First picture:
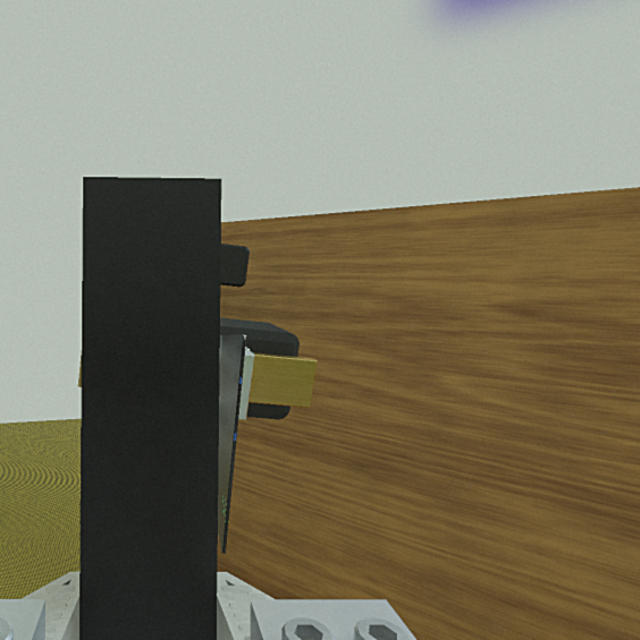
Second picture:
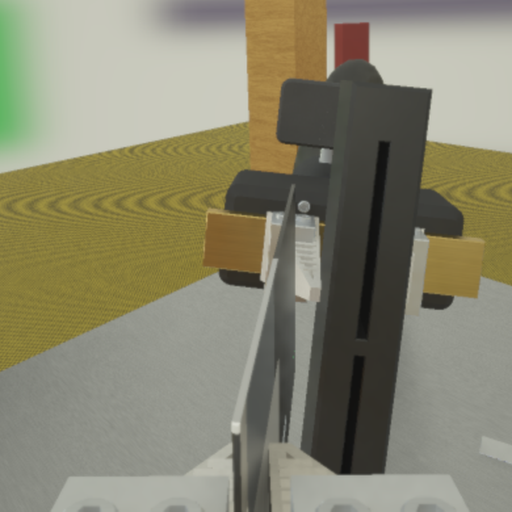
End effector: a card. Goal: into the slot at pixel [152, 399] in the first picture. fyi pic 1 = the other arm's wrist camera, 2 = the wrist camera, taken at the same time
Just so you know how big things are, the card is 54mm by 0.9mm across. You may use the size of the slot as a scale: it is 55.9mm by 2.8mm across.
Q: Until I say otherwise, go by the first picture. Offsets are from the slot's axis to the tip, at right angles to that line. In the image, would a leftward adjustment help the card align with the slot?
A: Yes
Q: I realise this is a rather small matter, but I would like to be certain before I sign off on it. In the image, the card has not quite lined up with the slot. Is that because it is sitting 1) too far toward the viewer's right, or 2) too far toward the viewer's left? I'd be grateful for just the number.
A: 1
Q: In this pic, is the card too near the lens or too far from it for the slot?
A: Too far
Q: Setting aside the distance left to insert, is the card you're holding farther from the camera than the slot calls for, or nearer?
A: Farther
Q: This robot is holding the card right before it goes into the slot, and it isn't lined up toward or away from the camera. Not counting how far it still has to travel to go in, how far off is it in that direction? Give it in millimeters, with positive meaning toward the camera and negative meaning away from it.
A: -17.8 mm
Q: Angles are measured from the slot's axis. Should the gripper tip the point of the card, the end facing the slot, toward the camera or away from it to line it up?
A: Away from it
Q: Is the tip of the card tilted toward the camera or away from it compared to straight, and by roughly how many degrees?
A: Toward the camera, 6°
